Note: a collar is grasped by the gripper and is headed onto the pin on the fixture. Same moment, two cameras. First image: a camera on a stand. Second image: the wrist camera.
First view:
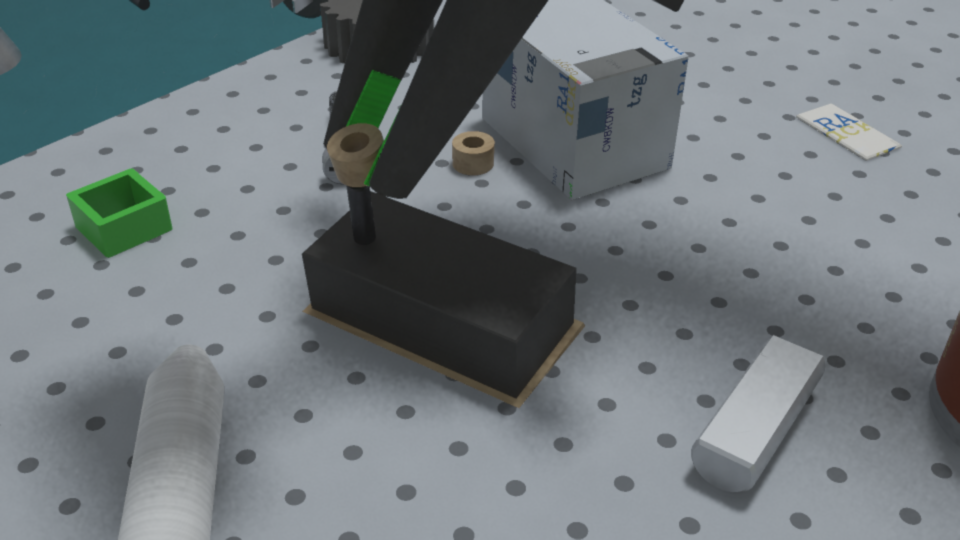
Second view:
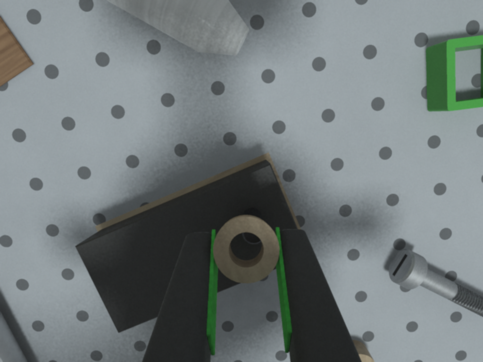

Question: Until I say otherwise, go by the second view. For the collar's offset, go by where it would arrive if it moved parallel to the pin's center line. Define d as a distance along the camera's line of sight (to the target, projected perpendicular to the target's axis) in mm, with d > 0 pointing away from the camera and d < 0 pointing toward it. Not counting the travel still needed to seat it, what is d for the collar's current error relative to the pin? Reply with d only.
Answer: 1.2
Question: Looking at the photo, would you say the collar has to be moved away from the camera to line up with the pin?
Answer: No
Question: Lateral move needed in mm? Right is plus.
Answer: 2.4 mm
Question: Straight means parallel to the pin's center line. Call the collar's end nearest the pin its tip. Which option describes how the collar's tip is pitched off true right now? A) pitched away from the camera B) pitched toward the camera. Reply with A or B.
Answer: A
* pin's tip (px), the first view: (357, 183)
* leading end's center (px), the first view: (363, 168)
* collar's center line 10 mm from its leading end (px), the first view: (354, 142)
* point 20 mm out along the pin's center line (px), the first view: (350, 126)
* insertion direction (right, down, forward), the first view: [0.03, 0.74, 0.67]
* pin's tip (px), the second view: (253, 233)
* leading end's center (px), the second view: (246, 244)
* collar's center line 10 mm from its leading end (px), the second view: (246, 249)
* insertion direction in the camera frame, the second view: [0.00, -0.12, 0.99]
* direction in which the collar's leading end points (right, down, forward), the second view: [0.01, 0.06, 1.00]
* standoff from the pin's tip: 6.3 mm
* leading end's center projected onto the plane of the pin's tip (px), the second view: (245, 238)
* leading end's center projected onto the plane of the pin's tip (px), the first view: (365, 185)
